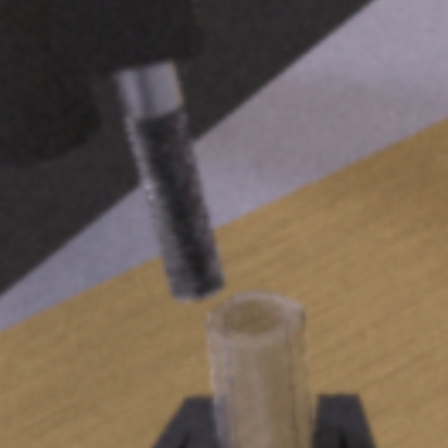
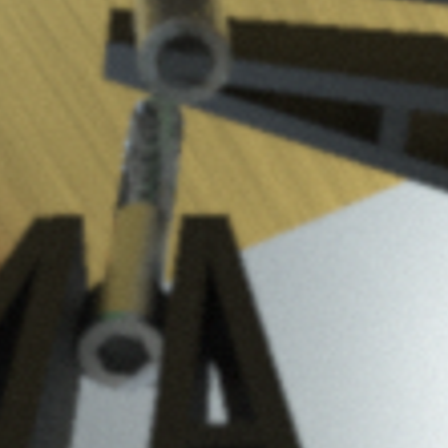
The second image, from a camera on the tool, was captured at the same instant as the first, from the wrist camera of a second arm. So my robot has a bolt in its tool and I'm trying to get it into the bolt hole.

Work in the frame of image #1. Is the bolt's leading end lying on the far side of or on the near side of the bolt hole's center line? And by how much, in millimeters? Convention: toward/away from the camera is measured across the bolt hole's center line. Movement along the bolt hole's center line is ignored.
far side, 3 mm
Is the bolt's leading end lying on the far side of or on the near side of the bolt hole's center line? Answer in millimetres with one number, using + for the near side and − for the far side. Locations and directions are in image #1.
-3
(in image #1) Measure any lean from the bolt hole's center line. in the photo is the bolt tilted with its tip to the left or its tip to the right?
right
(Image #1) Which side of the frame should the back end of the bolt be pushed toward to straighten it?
Right
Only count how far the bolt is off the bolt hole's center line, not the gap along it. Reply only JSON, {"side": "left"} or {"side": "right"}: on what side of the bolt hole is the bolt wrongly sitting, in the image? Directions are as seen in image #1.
{"side": "left"}
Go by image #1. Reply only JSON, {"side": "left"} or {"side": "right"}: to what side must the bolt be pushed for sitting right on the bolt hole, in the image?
{"side": "right"}
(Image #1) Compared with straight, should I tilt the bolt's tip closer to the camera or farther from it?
Farther from the camera.
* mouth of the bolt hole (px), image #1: (255, 316)
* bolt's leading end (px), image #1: (199, 289)
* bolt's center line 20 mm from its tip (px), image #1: (145, 76)
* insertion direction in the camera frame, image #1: [0.01, 0.85, 0.52]
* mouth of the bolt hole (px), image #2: (185, 62)
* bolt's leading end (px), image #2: (158, 117)
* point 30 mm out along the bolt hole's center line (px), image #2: (202, 213)
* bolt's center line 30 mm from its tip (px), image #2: (128, 320)
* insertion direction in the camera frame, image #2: [-0.10, -0.37, 0.92]
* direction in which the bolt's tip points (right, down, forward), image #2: [0.01, -0.48, 0.88]
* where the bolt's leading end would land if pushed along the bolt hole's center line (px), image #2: (157, 110)
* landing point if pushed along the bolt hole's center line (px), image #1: (200, 304)
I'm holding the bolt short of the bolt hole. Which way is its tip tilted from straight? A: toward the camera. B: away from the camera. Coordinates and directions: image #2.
A
